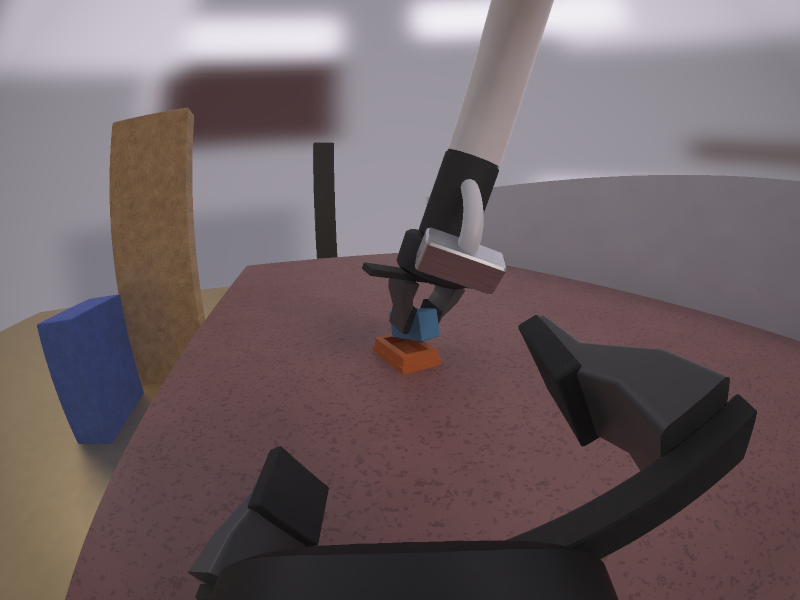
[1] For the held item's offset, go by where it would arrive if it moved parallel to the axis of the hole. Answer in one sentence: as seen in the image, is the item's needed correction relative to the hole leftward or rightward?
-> Its needed correction is leftward.

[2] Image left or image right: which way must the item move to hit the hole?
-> Image left

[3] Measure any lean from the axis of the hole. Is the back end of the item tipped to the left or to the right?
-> left

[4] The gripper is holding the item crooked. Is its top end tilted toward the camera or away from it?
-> away

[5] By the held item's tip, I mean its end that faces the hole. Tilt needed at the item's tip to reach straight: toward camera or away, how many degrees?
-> Away, 8°

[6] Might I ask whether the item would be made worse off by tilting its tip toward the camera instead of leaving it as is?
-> Yes
